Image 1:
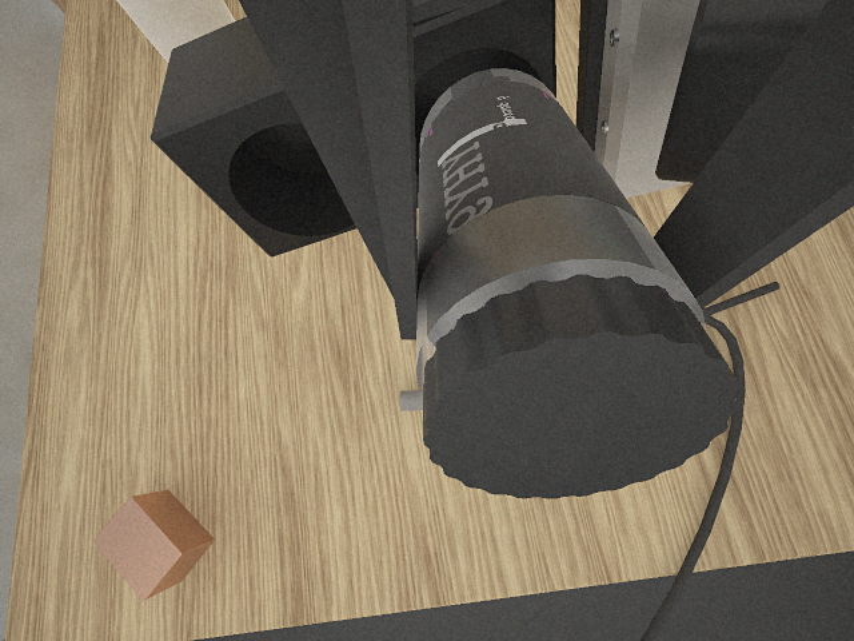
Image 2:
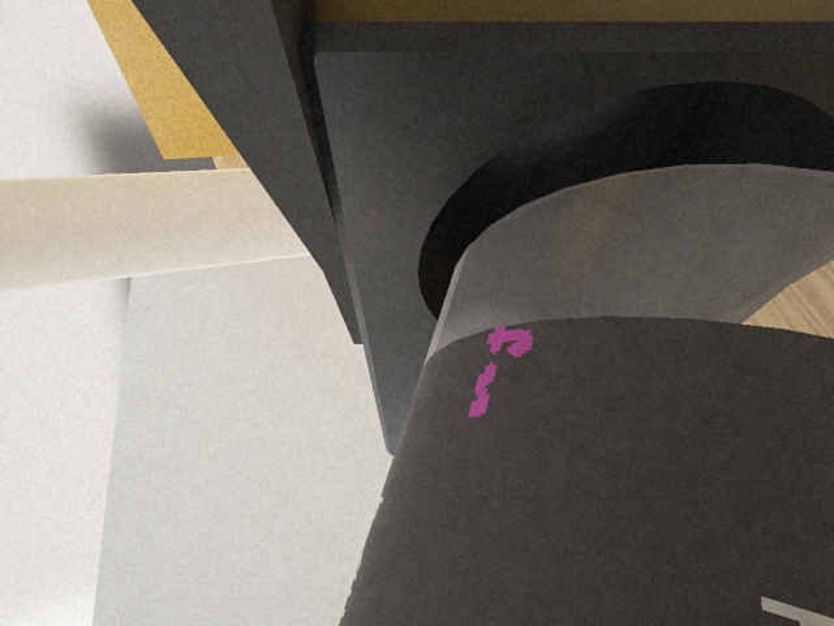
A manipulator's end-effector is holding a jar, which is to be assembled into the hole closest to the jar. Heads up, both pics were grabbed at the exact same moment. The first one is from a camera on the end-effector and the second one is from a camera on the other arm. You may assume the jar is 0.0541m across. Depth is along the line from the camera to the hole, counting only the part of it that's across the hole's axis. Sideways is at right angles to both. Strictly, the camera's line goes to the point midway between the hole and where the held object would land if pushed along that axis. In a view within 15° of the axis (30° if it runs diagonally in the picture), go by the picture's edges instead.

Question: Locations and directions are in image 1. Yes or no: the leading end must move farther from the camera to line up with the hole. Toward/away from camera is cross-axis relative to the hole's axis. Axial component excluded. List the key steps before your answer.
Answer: Image 1: leading end at (491, 147), hole at (471, 127)
Image 2: leading end at (653, 323), hole at (604, 271)
Let g be the gap along the axis, d the offset away from image 1's camera, and s the offset to the right in image 1
s ≈ 4.2 mm
In image 1 it looks 9.3 mm out along the axis: 0.62 g + 0.79 d - 0.01 s = 9.3
In image 2 it looks 3.7 mm across the axis (right is positive): 0.92 d + 0.39 s = 3.7
Solving: g = 12.2 mm, d = 2.2 mm
Final answer: No
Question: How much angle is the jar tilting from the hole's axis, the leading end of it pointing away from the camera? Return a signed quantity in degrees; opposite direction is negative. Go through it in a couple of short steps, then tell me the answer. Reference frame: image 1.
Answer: If it were straight, the jar would be seen about 41° from end-on
It's seen about 24° from end-on
Its back end leans 41 - 24 = 17° closer to the camera, so its leading end points farther from the camera
Final answer: 17
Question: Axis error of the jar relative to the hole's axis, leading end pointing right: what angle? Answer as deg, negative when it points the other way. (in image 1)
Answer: 2
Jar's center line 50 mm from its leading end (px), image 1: (510, 217)
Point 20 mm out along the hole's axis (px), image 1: (483, 162)
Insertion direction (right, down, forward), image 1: [-0.17, -0.85, 0.50]
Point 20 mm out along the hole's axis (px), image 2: (643, 391)
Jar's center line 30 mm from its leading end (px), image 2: (643, 582)
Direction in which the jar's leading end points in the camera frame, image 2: [0.30, -0.84, 0.46]
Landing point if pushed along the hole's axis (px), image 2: (627, 252)
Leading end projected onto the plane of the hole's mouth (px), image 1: (483, 127)
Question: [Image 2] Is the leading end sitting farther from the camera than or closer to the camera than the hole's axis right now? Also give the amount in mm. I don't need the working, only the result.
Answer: Closer, 2.9 mm
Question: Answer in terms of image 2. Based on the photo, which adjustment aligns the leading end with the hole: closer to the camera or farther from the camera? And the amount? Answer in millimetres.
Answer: Farther, 2.9 mm
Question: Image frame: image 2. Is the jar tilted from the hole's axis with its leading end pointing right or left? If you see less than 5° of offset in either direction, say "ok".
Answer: Right
